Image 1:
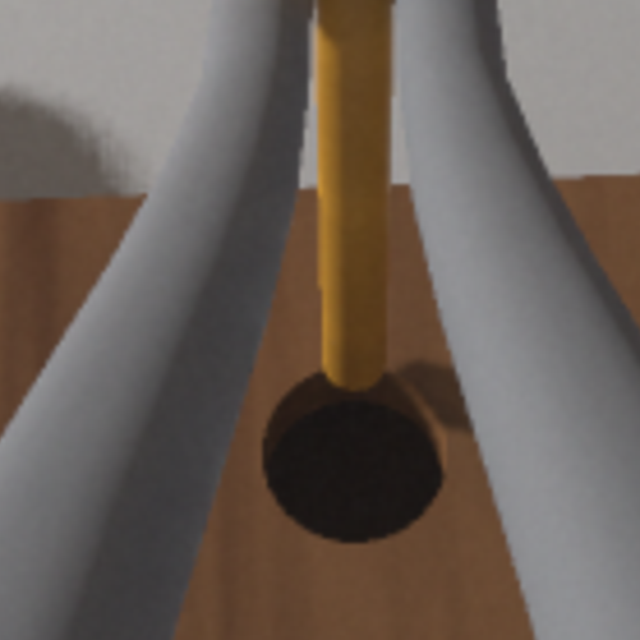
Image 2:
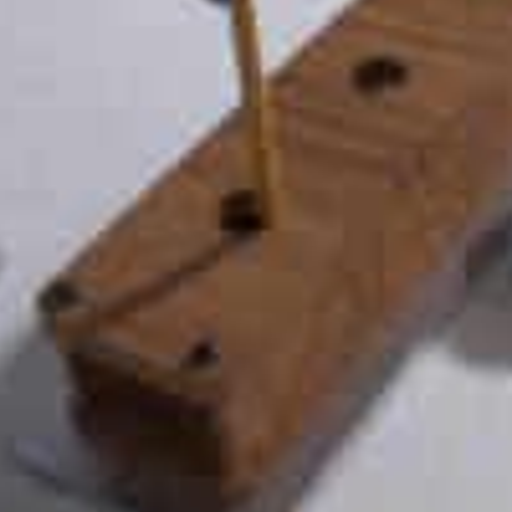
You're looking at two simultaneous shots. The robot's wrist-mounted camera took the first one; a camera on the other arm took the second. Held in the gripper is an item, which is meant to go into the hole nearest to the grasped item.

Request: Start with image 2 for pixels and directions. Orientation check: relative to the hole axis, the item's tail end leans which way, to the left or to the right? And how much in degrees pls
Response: 0°
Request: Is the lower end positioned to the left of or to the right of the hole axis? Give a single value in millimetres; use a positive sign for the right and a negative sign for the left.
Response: +4.5
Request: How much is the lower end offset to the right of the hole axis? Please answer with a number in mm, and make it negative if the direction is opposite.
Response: +4.5
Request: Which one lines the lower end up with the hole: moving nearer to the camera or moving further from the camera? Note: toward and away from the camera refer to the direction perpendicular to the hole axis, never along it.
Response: further
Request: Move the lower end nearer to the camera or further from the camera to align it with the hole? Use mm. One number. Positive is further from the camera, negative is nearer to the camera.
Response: +4.1
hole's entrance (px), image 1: (354, 451)
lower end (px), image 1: (354, 360)
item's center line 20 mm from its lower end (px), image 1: (354, 240)
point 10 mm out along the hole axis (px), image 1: (354, 398)
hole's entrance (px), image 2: (245, 211)
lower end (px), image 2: (269, 212)
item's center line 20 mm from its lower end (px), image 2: (258, 132)
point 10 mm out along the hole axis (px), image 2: (240, 172)
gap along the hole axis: 2.3 mm
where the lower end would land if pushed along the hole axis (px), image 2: (270, 221)
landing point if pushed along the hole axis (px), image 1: (354, 372)
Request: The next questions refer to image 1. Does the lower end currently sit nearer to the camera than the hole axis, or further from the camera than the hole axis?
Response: further
